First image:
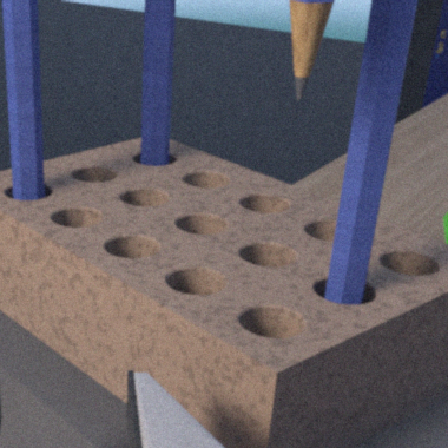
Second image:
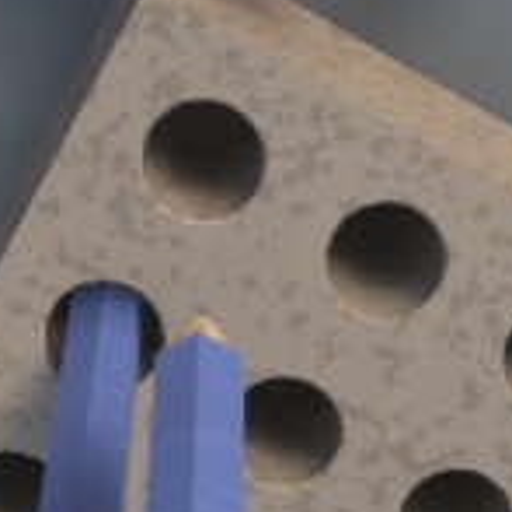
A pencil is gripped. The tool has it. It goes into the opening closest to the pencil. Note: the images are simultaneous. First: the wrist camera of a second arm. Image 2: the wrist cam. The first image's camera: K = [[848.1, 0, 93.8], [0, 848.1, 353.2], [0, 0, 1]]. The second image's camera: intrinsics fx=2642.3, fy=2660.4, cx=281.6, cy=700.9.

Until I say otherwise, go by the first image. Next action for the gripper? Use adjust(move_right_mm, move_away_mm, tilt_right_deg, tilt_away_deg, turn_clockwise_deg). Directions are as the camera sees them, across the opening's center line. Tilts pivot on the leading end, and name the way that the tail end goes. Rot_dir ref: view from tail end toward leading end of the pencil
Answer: adjust(0.0, -1.5, 0, 0, 0)
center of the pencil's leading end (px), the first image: [299, 99]
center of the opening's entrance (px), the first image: [272, 320]
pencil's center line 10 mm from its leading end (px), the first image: [306, 39]
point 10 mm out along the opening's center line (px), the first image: [277, 275]
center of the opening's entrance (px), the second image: [202, 162]
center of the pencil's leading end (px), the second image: [201, 314]
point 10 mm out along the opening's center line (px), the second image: [201, 190]
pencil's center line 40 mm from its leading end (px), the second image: [196, 486]
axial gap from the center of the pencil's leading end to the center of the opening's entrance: 43.5 mm
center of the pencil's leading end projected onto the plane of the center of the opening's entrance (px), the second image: [205, 176]
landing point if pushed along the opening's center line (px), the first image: [272, 317]
